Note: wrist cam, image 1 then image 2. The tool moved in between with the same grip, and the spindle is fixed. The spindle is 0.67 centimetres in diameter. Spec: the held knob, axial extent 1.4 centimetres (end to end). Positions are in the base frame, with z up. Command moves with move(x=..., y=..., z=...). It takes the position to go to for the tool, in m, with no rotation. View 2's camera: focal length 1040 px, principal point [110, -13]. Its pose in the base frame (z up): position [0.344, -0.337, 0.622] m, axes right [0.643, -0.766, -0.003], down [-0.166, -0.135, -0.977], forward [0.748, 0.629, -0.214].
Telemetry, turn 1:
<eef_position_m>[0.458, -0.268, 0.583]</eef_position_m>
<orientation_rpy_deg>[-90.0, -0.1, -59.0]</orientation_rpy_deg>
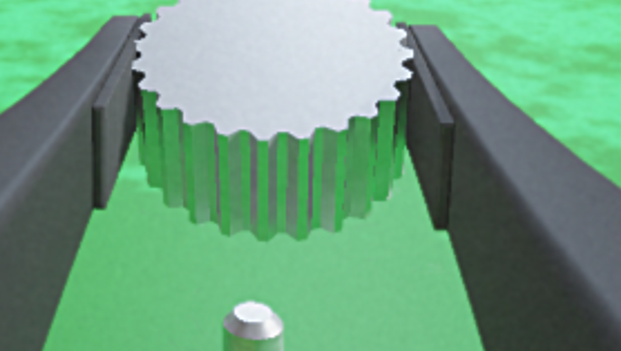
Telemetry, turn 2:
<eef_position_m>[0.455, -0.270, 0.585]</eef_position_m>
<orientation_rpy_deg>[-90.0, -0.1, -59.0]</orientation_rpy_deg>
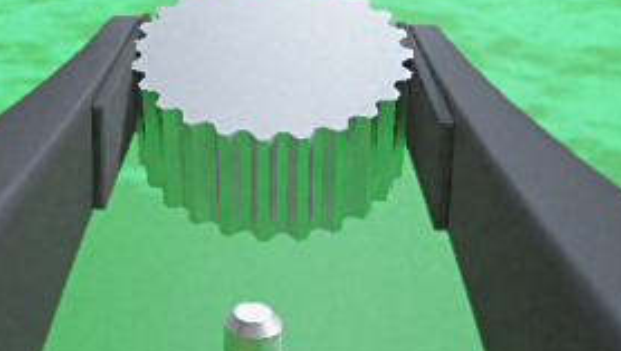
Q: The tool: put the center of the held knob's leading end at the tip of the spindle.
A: move(x=0.447, y=-0.273, z=0.568)

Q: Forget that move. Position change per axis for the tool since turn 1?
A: [-0.003, -0.002, 0.002]

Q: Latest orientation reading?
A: [-90.0, -0.1, -59.0]
